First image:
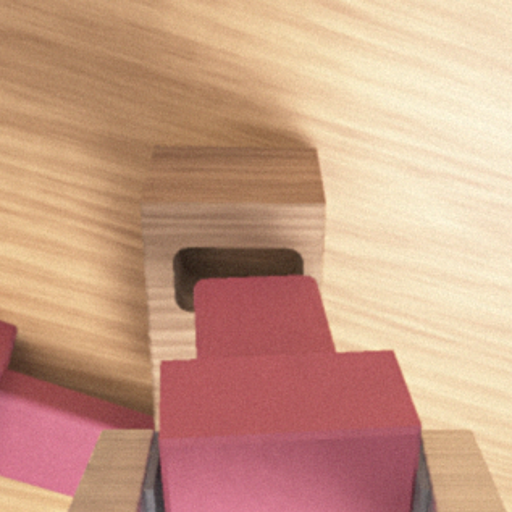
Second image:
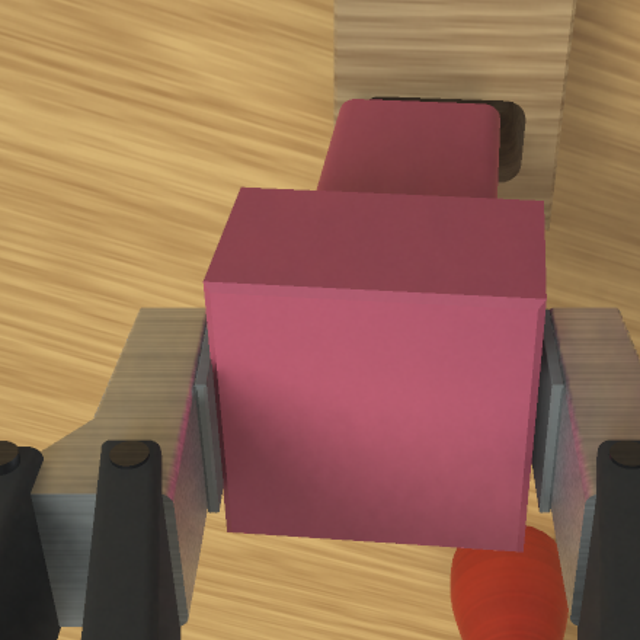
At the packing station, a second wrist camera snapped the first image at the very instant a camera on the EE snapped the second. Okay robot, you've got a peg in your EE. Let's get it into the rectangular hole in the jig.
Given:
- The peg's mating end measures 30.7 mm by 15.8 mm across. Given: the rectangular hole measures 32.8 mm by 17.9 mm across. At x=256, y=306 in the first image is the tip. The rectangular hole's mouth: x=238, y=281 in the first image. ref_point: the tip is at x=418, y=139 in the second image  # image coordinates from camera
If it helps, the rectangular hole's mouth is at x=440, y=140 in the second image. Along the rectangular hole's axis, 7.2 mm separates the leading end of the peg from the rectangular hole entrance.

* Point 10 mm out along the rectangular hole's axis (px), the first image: x=238, y=298
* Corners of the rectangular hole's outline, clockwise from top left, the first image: x=172, y=247, x=304, y=248, x=302, y=313, x=175, y=312
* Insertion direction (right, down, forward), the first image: [-0.03, -0.58, 0.81]
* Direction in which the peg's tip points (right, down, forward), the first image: [-0.09, -0.58, 0.81]
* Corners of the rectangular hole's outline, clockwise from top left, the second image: x=359, y=95, x=527, y=101, x=519, y=183, x=357, y=177
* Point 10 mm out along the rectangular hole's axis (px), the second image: x=441, y=163
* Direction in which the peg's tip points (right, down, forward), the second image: [0.09, -0.57, 0.81]
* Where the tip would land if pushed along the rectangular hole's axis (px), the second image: x=419, y=123
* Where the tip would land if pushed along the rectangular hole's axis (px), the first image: x=256, y=293
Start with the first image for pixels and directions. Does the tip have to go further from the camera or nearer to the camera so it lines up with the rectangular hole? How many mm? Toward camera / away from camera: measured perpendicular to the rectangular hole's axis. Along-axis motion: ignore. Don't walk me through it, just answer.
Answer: Nearer, 3.4 mm
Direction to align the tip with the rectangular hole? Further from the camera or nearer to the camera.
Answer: Nearer
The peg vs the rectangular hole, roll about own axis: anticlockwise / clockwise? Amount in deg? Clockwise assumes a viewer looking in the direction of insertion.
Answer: Anticlockwise, 1°
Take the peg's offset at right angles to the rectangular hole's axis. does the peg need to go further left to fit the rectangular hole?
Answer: yes
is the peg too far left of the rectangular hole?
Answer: no
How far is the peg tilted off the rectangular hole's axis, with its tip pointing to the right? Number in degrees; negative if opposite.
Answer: -4
